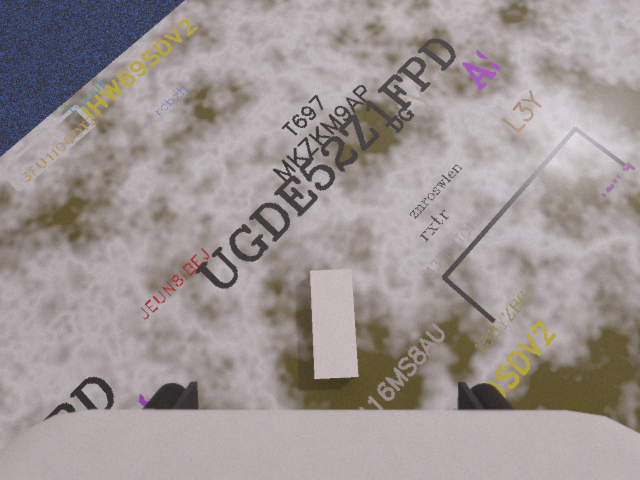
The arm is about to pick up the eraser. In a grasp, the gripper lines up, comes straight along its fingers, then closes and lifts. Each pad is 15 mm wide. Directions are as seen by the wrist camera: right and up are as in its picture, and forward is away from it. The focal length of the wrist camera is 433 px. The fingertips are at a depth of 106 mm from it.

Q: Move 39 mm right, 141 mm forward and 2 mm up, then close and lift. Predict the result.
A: A finger hits the eraser on the way in.

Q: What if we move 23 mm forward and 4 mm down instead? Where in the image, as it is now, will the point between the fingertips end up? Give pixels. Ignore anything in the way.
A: (326, 393)

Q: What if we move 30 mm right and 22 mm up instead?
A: (450, 318)
